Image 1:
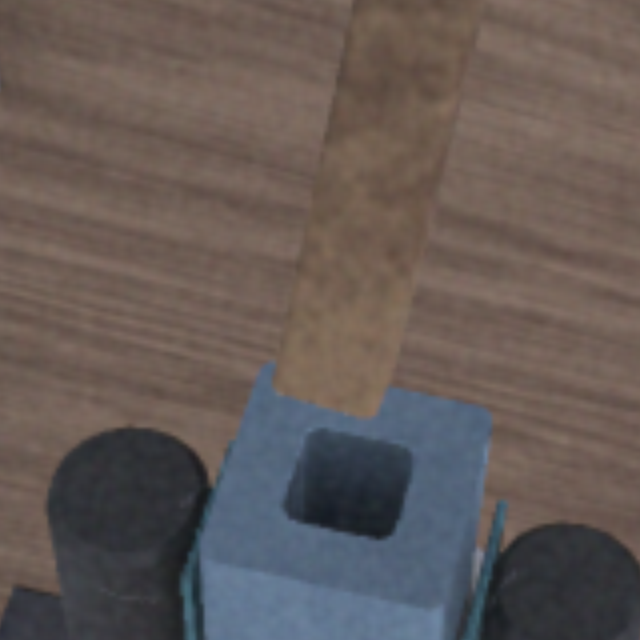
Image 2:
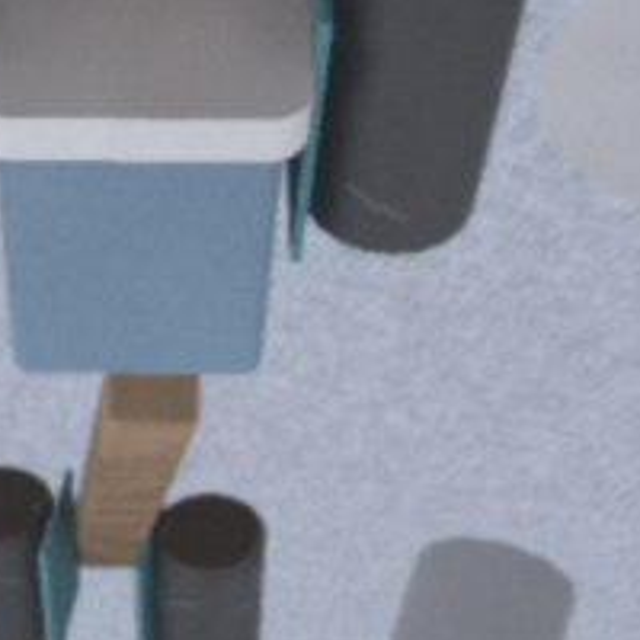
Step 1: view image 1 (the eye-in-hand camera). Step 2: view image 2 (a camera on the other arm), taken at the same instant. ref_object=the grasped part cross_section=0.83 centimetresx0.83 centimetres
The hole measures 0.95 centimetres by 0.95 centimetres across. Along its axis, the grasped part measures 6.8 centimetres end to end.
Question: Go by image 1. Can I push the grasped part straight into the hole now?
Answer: Not yet. Swing the grasped part's back end 9° to the left and 21° toward the viewer, pivoting on its tip. Shift the grasped part 2 mm to the right. Then guide it straight in.
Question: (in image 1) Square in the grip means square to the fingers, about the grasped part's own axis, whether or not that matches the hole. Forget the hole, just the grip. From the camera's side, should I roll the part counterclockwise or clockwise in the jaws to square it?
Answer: counterclockwise
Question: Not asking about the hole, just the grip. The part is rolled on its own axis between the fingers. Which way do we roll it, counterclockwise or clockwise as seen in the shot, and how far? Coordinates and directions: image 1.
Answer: Counterclockwise, 9°
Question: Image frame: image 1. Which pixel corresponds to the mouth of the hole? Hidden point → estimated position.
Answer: (349, 481)
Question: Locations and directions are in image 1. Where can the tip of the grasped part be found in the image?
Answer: (332, 381)
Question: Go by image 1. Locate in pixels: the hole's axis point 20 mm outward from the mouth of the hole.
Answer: (355, 336)
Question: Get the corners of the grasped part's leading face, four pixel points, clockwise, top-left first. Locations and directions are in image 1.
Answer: (298, 344), (388, 371), (368, 420), (274, 392)
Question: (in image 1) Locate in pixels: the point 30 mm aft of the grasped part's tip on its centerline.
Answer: (413, 32)
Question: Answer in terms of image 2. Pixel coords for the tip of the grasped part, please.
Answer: (155, 382)
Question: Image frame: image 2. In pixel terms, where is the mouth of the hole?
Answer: (137, 278)
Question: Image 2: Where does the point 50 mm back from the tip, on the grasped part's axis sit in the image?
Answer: (114, 506)
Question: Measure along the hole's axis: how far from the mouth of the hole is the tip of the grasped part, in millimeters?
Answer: 14 mm
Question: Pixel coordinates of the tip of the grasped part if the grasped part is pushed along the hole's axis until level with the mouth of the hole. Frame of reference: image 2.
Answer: (157, 278)
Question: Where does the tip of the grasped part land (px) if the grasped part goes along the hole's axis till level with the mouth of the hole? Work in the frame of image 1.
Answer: (330, 477)
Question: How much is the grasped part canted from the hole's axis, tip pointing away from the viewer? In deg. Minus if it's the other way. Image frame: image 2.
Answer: -22
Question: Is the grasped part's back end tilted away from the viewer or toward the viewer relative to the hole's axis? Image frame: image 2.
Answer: Away
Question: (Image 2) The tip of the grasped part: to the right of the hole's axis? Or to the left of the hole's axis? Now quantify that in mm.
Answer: Right, 2 mm
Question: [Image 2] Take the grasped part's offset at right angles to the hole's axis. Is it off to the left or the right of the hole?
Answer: right
